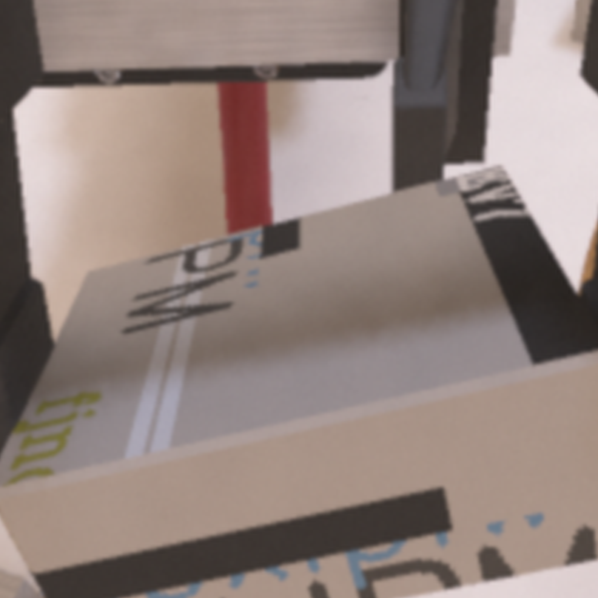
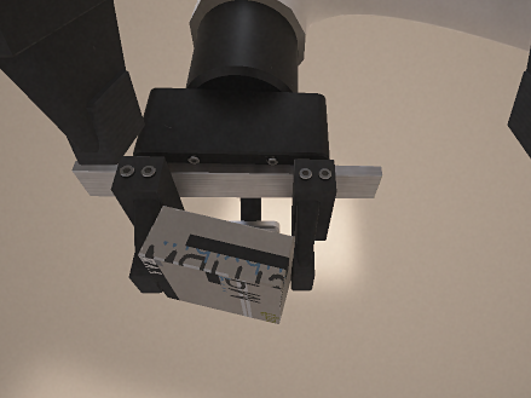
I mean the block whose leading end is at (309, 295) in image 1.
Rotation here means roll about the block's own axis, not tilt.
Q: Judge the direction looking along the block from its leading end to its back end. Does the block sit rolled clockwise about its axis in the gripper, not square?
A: Yes
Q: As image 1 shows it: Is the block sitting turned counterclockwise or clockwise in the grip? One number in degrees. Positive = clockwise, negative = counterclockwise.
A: -14
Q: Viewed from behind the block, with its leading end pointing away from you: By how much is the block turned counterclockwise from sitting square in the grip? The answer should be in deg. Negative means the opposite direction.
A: 14
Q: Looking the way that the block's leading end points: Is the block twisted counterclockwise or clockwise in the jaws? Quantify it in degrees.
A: Counterclockwise, 14 degrees
